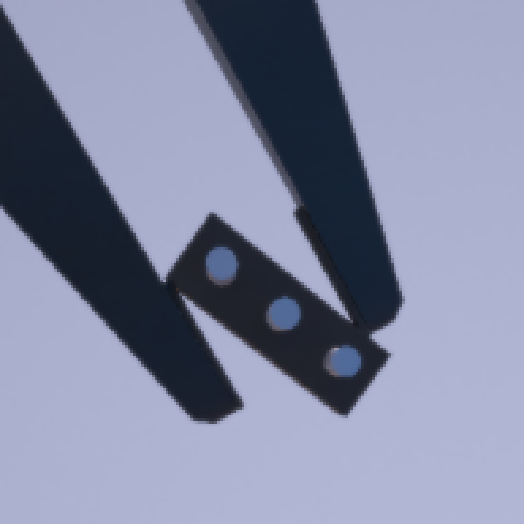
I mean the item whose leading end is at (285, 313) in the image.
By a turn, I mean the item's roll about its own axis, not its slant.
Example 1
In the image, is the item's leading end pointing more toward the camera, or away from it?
toward
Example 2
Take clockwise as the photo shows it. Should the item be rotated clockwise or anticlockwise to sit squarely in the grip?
clockwise
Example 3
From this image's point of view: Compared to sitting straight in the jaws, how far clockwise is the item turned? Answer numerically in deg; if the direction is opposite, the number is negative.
-24
